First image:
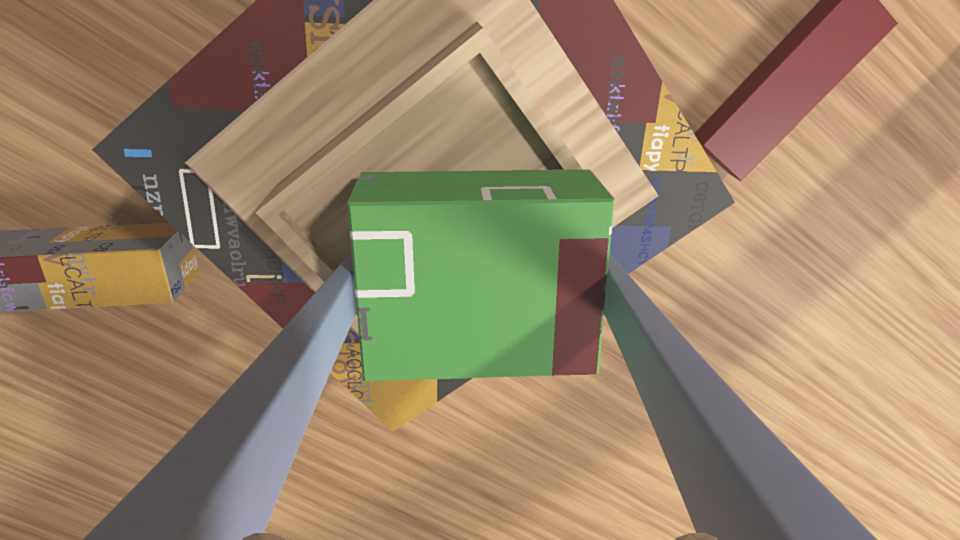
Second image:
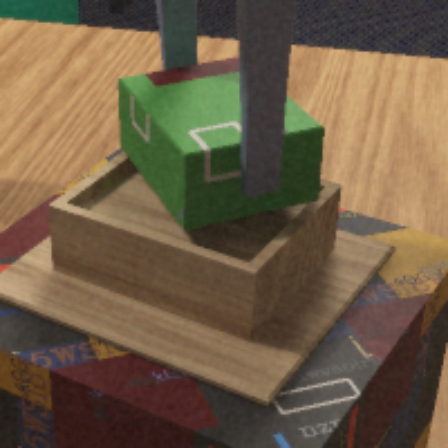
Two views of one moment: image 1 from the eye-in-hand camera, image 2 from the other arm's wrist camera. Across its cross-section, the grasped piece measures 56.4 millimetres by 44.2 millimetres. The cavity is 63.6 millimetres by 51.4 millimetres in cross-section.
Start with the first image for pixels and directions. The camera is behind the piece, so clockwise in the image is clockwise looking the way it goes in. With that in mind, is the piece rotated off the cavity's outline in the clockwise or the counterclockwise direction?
It's rotated off in the clockwise direction.
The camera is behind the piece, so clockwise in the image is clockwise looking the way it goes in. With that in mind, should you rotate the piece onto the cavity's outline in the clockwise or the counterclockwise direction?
Rotate it in the counterclockwise direction.
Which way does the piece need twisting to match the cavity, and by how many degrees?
Counterclockwise, 37°
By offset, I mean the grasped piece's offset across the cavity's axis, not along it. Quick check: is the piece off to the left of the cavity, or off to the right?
It's off to the right.
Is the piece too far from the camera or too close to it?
Too far from the camera, by 10.6 mm.
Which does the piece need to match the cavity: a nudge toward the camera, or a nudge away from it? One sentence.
It needs a nudge toward the camera.
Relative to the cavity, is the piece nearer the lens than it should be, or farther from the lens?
Farther
